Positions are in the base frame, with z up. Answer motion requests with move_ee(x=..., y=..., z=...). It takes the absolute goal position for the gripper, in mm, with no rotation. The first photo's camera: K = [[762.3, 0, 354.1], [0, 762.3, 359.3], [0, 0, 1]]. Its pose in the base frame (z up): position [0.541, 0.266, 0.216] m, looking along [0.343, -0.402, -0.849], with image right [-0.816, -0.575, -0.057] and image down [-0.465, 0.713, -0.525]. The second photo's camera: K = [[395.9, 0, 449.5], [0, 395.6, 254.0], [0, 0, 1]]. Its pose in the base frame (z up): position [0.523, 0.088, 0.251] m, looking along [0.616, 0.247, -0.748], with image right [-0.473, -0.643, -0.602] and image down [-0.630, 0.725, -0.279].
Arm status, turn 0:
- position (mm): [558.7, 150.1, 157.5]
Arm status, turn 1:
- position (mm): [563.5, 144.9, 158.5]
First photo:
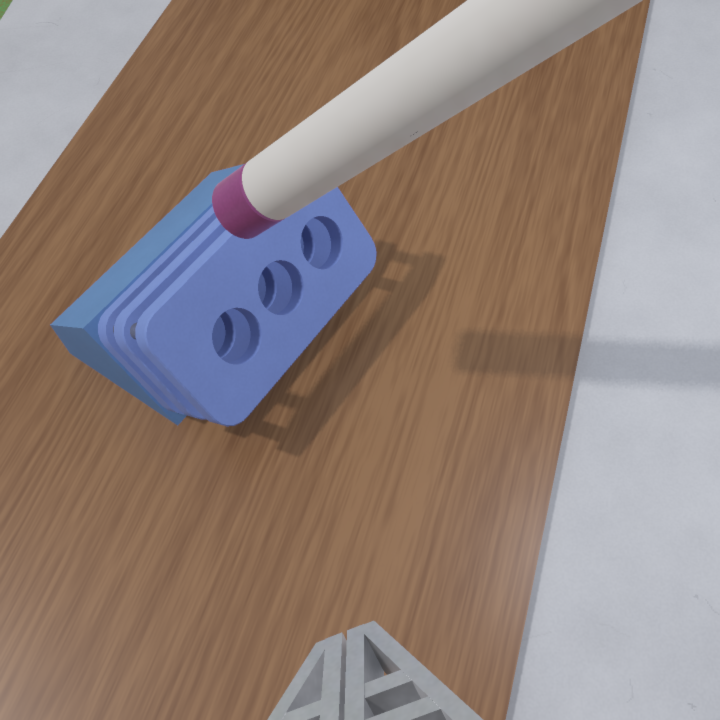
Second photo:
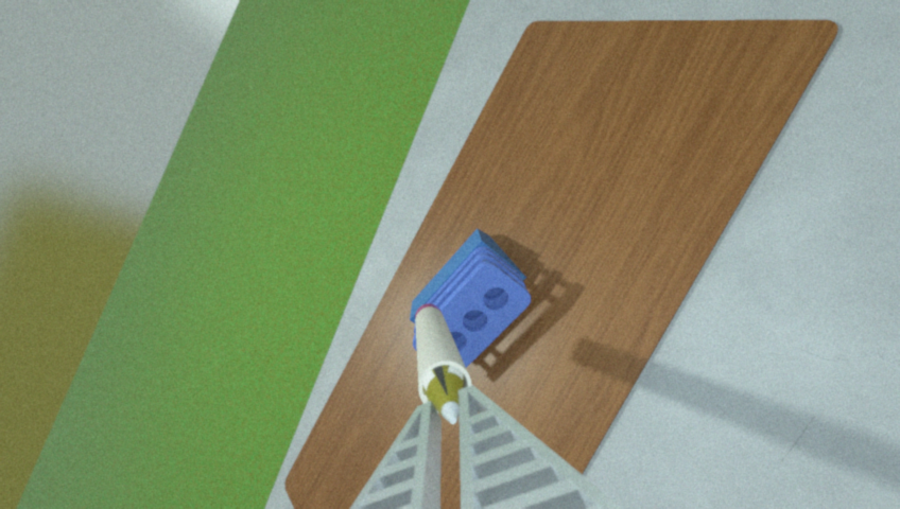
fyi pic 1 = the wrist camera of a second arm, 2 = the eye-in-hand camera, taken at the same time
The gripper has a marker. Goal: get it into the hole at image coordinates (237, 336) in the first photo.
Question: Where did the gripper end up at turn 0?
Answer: [558.7, 150.1, 157.5]

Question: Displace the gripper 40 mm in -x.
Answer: move_ee(x=523.5, y=144.9, z=158.5)

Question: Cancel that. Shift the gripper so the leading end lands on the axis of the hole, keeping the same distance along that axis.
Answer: move_ee(x=544.5, y=158.3, z=132.3)
